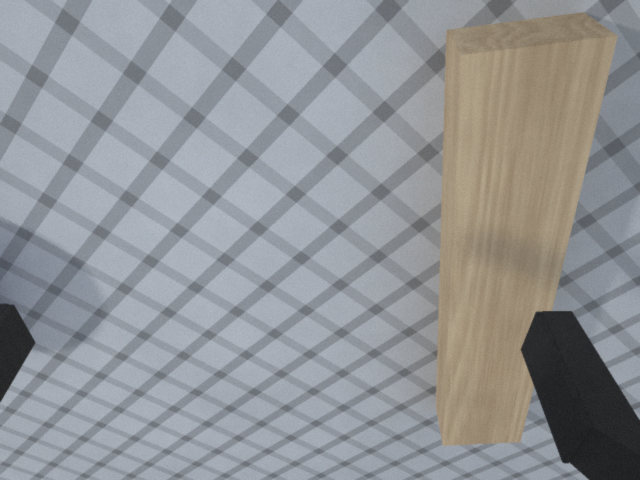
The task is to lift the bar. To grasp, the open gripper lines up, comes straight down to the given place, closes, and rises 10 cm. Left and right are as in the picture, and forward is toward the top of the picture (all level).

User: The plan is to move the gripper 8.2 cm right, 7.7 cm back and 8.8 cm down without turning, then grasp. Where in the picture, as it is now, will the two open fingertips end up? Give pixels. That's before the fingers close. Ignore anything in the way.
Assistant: (380, 291) and (609, 294)

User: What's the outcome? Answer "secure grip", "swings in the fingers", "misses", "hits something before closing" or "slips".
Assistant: secure grip
